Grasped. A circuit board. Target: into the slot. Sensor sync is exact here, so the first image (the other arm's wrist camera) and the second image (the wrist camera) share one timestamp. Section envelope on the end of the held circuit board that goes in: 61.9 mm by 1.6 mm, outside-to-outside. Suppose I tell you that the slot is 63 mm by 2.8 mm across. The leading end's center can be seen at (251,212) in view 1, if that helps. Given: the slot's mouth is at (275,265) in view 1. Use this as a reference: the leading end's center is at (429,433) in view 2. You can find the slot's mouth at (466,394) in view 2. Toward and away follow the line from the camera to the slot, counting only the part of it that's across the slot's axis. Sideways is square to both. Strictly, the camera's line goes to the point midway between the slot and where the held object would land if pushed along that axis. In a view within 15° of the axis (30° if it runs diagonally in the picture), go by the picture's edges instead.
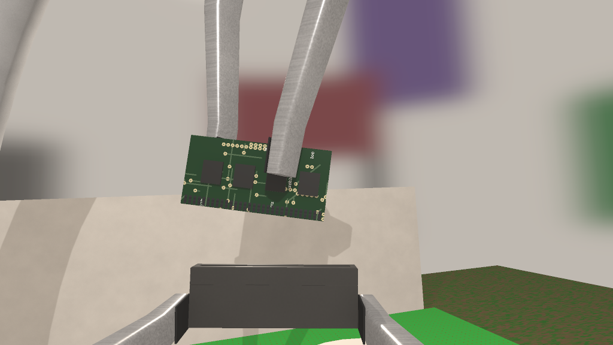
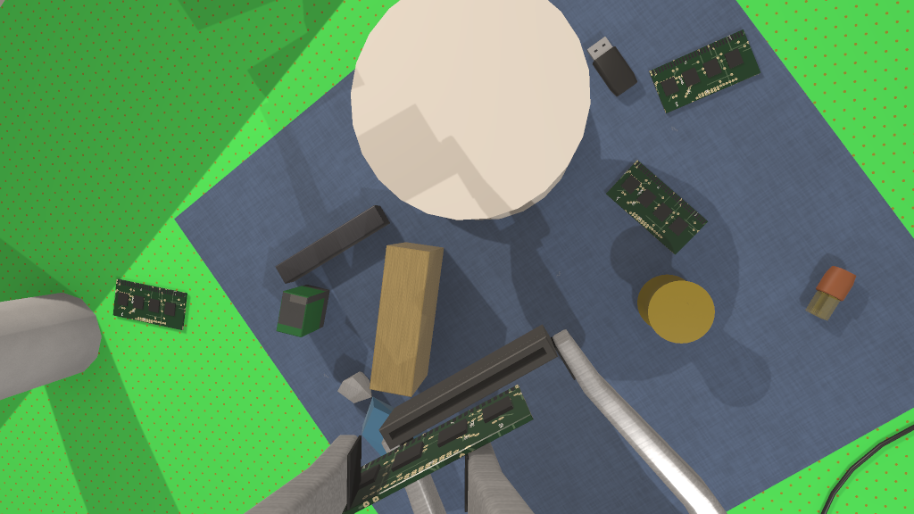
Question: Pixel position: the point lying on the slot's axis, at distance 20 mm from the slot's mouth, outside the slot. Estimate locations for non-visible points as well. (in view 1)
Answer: (276,217)

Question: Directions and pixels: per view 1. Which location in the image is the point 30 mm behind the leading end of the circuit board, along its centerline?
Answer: (261,143)

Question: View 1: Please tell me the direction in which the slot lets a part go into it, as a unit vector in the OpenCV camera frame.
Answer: [-0.01, 1.00, -0.10]

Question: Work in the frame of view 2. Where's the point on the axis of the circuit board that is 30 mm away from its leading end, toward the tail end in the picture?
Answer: (421,474)

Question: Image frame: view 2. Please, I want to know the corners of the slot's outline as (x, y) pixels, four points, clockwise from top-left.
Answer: (388,433), (543,346), (547,353), (392,440)

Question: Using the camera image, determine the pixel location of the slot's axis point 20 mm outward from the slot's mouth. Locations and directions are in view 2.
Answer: (459,414)

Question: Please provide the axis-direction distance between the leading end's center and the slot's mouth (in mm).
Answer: 22.2 mm

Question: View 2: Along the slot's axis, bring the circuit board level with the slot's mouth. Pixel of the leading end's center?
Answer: (440,408)

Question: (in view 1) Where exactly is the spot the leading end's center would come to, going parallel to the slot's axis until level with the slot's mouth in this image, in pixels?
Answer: (250,265)

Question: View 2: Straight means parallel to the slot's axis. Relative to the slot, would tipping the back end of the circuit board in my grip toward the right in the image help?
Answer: No

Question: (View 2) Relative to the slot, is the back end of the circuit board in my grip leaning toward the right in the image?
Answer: Yes

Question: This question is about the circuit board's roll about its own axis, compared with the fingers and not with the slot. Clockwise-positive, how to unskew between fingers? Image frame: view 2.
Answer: +29°

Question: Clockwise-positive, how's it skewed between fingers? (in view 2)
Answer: -29°

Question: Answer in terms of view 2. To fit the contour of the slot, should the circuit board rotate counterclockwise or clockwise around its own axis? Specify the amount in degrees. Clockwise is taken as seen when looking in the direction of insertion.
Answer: counterclockwise, 3°

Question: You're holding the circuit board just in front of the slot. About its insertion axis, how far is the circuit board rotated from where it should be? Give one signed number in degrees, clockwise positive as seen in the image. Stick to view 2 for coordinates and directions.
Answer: +3°

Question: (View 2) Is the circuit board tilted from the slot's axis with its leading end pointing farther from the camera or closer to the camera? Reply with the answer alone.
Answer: farther

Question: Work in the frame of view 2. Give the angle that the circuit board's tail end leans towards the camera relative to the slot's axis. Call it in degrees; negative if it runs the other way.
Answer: 5

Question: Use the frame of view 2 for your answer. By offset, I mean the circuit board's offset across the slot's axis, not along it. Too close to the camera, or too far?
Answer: Too far.

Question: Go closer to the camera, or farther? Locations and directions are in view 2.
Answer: Closer.

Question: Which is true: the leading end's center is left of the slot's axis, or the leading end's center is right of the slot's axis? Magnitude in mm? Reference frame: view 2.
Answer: left, 6.5 mm

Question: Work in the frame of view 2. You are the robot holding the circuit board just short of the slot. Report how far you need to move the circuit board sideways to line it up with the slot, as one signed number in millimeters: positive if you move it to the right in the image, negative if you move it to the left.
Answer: +6.5 mm
